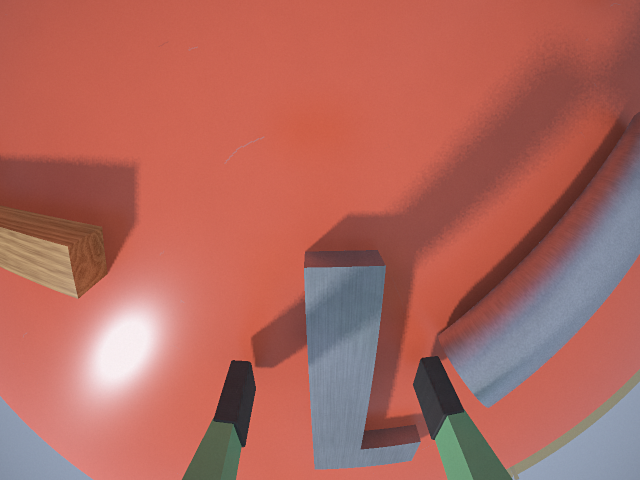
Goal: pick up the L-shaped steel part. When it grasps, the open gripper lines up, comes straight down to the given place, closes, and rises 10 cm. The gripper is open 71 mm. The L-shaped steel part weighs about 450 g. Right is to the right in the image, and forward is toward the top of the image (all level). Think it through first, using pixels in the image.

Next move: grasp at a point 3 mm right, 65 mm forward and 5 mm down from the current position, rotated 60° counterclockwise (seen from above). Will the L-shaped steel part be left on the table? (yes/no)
Open fingertips: (298, 305) and (408, 137)
Their height above the table: 2 mm
Way in: a finger hits the L-shaped steel part at (307, 347).
Answer: yes
